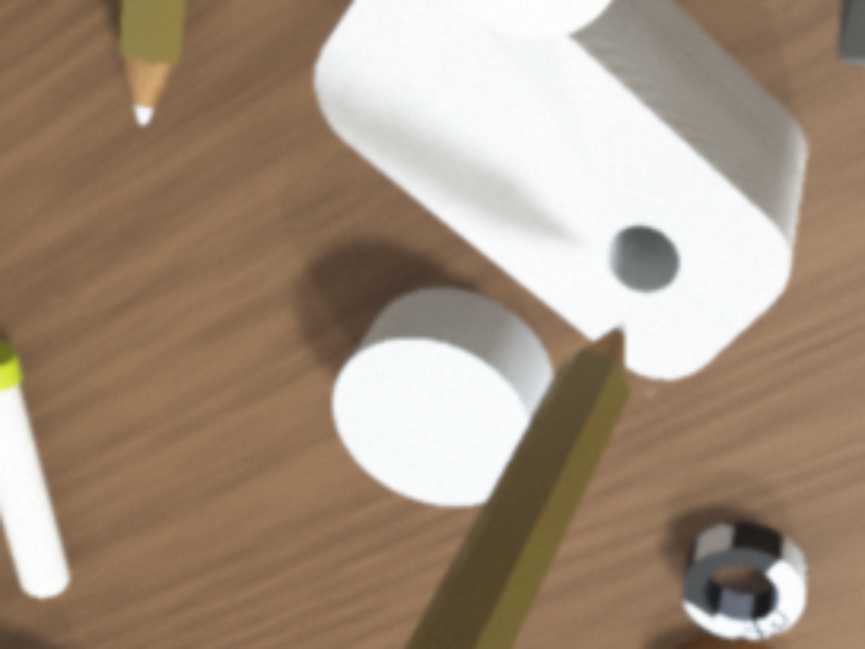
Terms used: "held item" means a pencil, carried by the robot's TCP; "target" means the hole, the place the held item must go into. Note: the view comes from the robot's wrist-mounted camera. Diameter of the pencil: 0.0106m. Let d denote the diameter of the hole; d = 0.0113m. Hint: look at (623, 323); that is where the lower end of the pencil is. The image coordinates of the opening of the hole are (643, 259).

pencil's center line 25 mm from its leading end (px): (568, 432)
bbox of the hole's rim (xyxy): [605, 224, 680, 293]
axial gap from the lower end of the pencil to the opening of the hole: 11.5 mm
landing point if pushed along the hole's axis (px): (636, 284)

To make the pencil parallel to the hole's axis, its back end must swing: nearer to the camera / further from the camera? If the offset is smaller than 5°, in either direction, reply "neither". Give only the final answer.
nearer

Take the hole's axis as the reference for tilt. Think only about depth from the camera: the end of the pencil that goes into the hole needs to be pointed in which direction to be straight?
Away from the camera

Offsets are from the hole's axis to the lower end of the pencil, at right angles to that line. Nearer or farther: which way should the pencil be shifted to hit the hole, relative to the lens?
Nearer

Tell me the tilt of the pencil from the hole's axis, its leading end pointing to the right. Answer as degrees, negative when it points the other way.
5

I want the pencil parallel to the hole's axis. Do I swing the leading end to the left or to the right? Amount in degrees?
left, 5°
